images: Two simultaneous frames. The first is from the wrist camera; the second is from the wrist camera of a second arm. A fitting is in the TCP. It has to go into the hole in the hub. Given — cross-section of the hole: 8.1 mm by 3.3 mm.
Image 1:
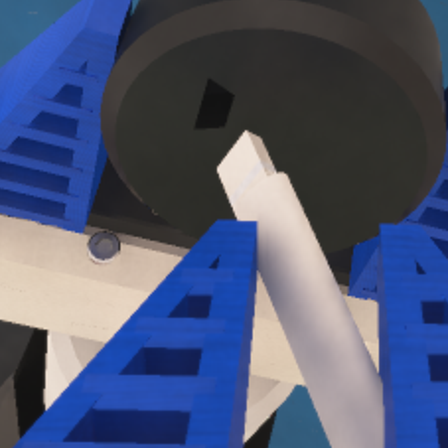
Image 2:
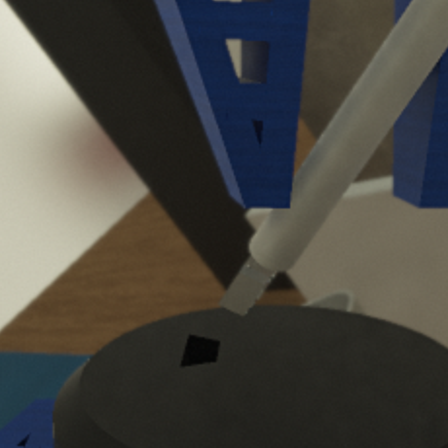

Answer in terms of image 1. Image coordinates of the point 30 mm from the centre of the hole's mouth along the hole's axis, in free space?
(162, 340)
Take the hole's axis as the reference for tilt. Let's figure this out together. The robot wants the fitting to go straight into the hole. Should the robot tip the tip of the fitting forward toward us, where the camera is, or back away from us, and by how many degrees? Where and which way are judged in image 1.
Back away from us, 11 degrees.
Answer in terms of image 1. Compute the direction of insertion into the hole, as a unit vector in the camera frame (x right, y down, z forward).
[0.05, -0.58, 0.81]
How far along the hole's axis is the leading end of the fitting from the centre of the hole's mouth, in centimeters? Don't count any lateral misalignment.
0.5 cm
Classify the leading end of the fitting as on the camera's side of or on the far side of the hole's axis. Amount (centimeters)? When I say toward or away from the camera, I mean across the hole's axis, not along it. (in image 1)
0.0 cm
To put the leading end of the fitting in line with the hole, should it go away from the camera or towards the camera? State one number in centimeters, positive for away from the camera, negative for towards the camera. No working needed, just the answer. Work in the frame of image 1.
0.0
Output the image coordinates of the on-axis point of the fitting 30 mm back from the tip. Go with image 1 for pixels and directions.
(358, 418)
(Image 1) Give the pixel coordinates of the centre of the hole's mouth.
(215, 107)
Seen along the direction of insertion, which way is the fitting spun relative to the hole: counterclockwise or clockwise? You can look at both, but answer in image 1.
It's spun clockwise.
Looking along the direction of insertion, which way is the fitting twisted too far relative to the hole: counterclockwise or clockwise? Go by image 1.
clockwise
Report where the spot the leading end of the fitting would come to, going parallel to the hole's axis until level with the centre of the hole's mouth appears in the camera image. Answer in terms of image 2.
(238, 352)
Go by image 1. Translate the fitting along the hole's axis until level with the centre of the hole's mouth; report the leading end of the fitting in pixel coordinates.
(246, 116)
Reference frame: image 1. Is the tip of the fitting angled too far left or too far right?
Too far left
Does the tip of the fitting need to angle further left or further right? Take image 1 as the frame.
Further right
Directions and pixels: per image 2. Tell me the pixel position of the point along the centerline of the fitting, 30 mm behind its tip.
(422, 35)
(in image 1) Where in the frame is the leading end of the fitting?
(240, 149)
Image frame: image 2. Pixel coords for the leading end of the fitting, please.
(239, 301)
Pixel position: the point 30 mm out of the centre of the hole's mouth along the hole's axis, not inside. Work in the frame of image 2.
(202, 35)
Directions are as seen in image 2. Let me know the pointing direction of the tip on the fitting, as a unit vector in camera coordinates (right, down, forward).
[-0.53, 0.78, 0.33]
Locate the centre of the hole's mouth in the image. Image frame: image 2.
(201, 350)
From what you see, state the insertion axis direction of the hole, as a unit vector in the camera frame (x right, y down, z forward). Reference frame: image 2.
[-0.03, 0.97, 0.24]
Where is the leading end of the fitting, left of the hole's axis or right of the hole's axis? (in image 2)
right
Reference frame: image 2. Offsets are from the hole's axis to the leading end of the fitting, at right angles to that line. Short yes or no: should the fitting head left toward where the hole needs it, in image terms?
Yes
